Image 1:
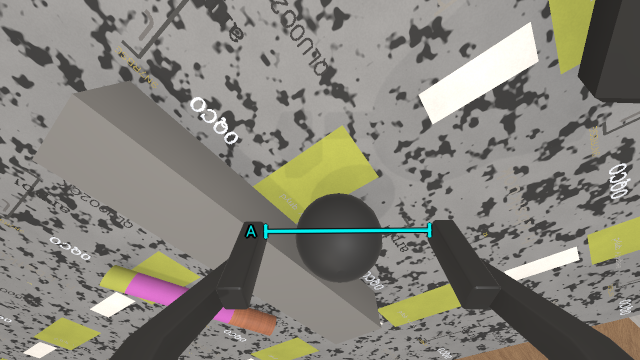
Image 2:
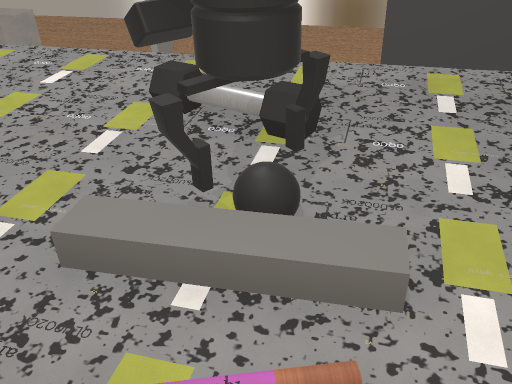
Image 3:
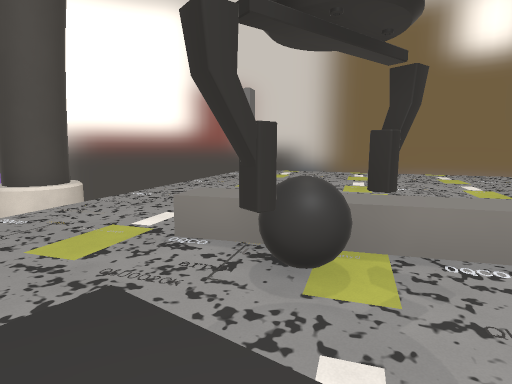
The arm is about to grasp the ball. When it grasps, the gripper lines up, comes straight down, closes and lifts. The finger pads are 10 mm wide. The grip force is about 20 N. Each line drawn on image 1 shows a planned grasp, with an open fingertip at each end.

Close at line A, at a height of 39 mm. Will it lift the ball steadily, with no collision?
No
